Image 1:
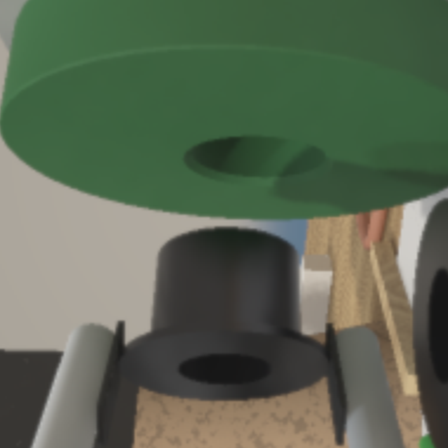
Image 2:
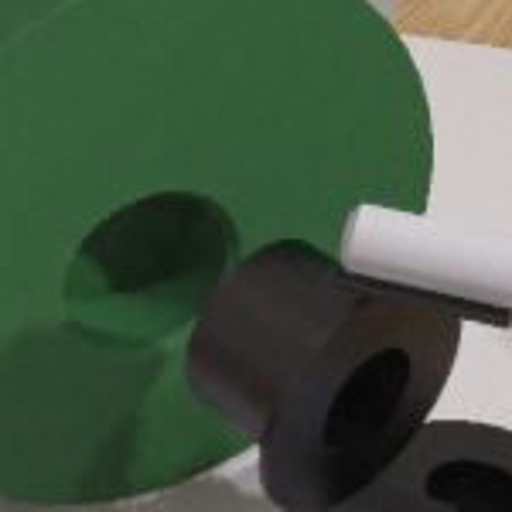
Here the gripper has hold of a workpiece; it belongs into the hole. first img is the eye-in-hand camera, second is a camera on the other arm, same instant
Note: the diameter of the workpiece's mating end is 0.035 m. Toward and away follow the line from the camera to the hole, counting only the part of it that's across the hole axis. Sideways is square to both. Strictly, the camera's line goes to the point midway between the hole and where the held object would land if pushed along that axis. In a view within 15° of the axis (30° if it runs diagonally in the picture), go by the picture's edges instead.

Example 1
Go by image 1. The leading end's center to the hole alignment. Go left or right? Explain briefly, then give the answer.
Leading end at [229, 261], hole at [258, 163]
Gap along the axis ≈ 28.4 mm
Pushed straight in, it lands at [234, 153]
Its miss has a component of 24.5 px left
Scale that way ≈ 3.78 px/mm
Offset = 24.5 / 3.78 = 6.5 mm
=> right

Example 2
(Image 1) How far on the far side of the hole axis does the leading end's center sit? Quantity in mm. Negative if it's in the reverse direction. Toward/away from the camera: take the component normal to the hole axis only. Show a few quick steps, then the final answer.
Image 1: leading end at [229, 261], hole at [258, 163]
Image 2: leading end at [256, 323], hole at [151, 280]
Let g be the gap along the axis, d the offset away from image 1's camera, and s the offset to the right in image 1
s ≈ -6.5 mm
In image 1 it looks 24.3 mm out along the axis: 0.94 g + 0.33 d + 0.01 s = 24.3
In image 2 it looks 9.7 mm across the axis (right is positive): -0.82 d - 0.57 s = 9.7
Solving: g = 28.5 mm, d = -7.3 mm
=> -7.3

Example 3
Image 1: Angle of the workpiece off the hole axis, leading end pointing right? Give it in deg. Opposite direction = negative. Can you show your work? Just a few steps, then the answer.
Leading end at [229, 261]
20 mm back along its center line: [226, 339]
If it were straight, that would be at [224, 344]
The difference has a component of 1.6 px right
At about 4.29 px/mm, that's 1.6 / 4.29 = 0.4 mm
Its tail end leans asin(0.4 / 20) = 1° that way, so its leading end points left
=> -1

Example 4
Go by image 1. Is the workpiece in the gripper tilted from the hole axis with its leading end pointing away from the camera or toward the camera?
away

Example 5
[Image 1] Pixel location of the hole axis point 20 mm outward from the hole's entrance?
[255, 235]

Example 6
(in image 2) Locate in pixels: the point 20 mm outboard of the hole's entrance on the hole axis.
[197, 335]

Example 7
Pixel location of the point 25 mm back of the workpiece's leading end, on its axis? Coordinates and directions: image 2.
[358, 394]

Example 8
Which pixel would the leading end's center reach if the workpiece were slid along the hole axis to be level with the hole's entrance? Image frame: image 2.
[186, 245]
